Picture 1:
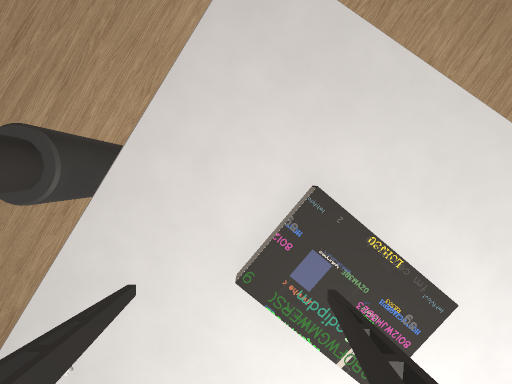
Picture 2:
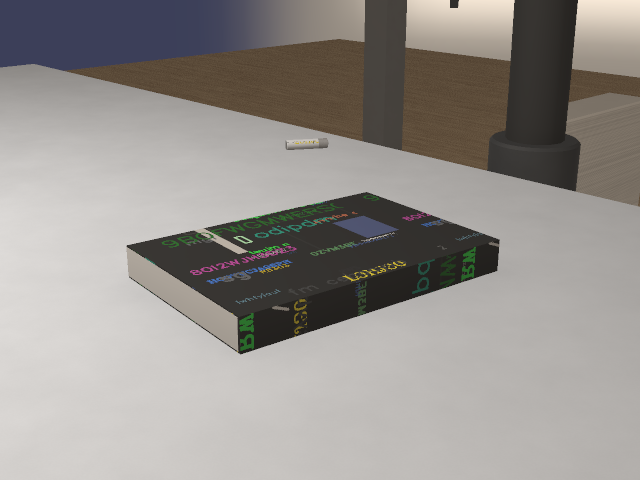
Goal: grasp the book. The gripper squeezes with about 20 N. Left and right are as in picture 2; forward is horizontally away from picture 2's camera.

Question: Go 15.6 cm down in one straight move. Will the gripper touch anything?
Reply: Yes.
